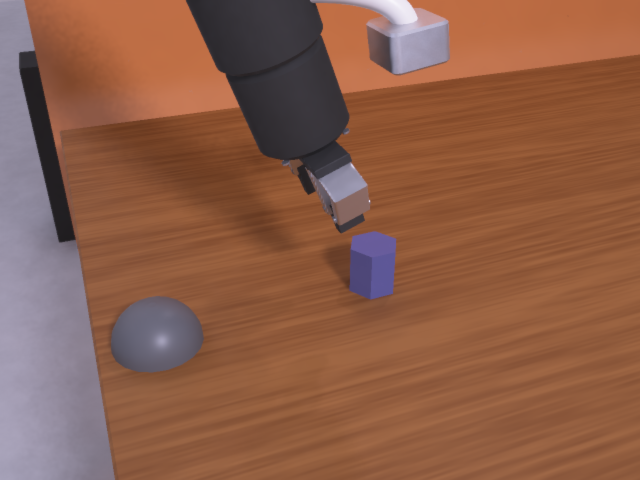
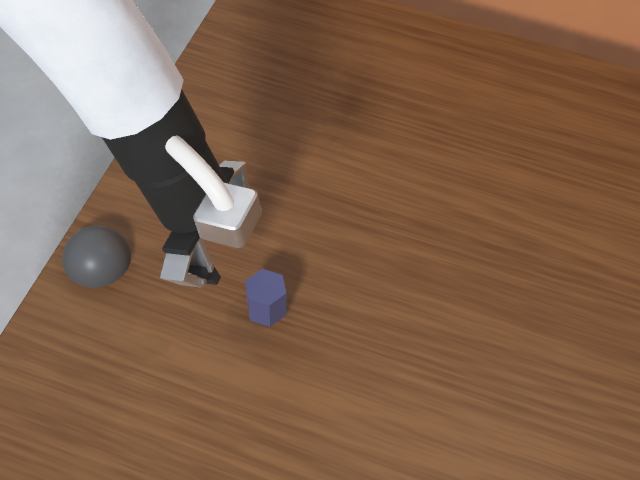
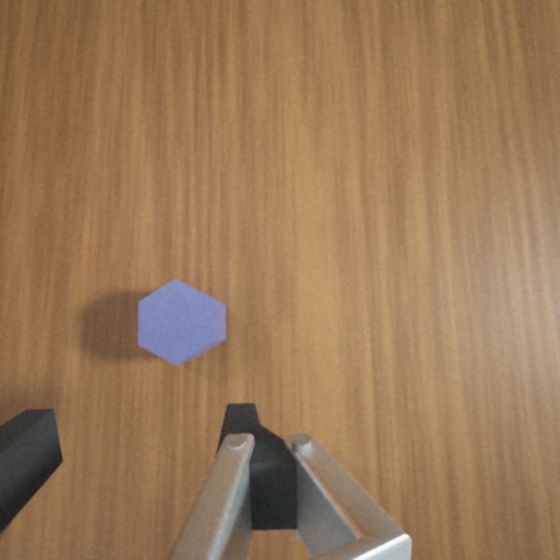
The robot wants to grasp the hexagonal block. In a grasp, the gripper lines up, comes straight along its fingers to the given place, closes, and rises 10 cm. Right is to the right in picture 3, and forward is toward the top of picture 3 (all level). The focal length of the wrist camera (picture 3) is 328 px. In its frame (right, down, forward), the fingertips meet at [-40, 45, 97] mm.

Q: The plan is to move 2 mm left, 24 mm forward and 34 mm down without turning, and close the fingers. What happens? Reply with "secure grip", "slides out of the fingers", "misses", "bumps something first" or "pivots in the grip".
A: misses

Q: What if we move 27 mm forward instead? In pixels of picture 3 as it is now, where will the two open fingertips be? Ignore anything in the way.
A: [67, 342] and [230, 338]

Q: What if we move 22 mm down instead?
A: [98, 416] and [237, 412]

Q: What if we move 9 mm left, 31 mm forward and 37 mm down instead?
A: [101, 329] and [221, 326]

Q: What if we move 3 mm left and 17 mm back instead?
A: [40, 499] and [215, 494]

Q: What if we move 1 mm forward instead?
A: [59, 431] and [228, 426]
